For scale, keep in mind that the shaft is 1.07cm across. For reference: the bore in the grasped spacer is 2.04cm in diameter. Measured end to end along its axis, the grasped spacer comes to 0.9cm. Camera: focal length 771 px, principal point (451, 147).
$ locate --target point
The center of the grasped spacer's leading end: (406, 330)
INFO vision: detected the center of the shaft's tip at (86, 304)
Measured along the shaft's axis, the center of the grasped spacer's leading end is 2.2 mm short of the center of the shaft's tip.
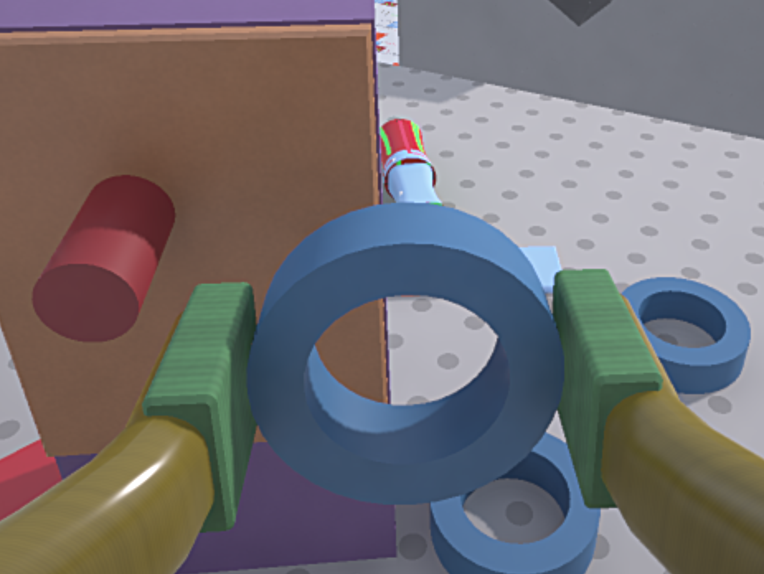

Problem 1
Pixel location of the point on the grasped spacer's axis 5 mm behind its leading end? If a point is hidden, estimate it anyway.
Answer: (407, 358)
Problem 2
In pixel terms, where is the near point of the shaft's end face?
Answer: (89, 264)
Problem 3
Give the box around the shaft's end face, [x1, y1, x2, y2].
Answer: [32, 263, 138, 342]
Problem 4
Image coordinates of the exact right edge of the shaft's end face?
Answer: (138, 311)
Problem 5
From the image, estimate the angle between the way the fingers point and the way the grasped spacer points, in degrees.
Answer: 0
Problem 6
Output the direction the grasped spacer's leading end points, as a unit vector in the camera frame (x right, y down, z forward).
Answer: [-0.07, -0.36, 0.93]
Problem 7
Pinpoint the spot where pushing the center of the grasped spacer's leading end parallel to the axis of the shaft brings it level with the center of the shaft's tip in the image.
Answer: (405, 316)
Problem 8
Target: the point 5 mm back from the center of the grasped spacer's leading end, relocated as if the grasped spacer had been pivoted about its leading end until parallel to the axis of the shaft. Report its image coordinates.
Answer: (408, 362)
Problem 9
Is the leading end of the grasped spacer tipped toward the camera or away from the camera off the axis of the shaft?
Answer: Away
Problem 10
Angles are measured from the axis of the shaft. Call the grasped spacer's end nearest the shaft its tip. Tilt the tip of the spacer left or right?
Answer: Left
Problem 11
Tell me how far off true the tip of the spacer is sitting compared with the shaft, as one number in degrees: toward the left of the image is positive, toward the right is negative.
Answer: -3°
